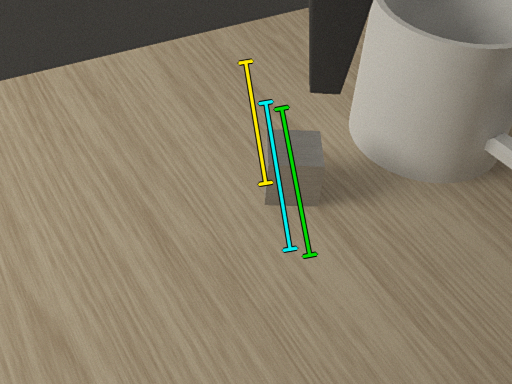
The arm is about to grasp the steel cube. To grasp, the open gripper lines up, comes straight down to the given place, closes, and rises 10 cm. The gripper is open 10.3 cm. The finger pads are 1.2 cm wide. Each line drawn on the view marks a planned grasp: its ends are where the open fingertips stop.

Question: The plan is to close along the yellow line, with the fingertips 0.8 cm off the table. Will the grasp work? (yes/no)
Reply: no
